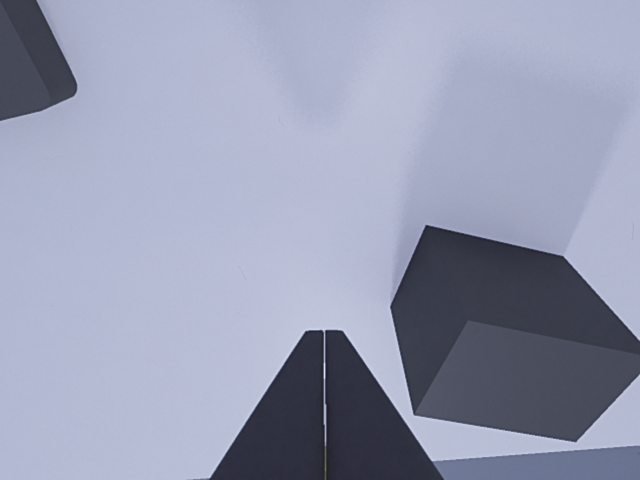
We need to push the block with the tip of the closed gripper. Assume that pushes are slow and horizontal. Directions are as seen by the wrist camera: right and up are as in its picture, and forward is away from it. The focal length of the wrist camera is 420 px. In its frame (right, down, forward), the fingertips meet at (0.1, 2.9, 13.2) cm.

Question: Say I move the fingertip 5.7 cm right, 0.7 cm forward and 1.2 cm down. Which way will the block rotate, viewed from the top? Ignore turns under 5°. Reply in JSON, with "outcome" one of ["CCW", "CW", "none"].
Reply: {"outcome": "none"}
